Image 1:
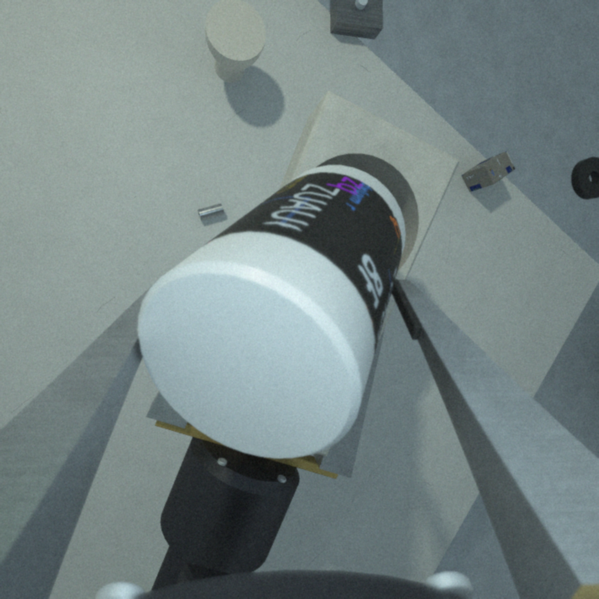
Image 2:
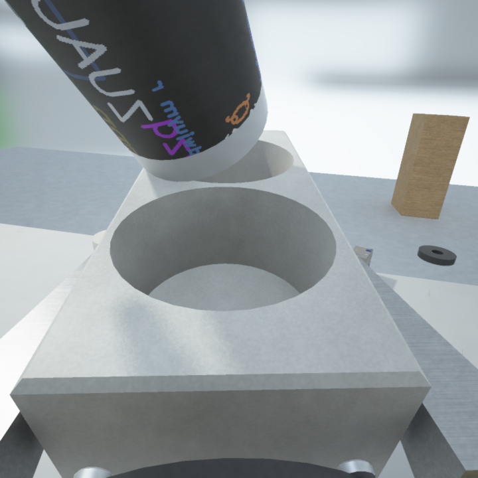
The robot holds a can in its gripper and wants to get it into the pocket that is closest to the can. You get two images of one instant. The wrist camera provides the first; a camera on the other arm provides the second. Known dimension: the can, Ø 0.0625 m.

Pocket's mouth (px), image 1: x=355, y=223
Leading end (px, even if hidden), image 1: x=337, y=233
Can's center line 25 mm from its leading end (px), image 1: x=322, y=254
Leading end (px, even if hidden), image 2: x=200, y=126
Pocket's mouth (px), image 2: x=225, y=155
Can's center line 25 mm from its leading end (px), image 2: x=176, y=78
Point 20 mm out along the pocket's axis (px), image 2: x=225, y=114
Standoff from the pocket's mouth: 17 mm
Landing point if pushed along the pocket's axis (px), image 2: x=201, y=162
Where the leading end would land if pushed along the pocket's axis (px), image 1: x=328, y=232
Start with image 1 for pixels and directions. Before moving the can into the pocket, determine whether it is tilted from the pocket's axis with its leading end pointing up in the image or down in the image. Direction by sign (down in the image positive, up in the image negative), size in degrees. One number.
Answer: -20.0
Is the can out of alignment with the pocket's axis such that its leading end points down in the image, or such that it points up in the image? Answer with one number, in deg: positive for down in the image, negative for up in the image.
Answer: -20.0
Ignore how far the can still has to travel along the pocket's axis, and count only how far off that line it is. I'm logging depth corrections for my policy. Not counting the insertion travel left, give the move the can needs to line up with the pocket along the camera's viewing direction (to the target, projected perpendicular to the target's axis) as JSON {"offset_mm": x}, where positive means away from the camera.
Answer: {"offset_mm": 14}
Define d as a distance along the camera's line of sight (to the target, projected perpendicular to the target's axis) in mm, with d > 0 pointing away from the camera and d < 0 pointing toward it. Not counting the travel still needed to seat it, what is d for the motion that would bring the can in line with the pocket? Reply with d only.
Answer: 14
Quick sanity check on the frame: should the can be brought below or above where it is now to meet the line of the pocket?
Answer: Above
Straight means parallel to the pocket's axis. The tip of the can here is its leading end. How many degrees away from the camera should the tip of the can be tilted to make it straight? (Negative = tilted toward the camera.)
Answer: -28.4°
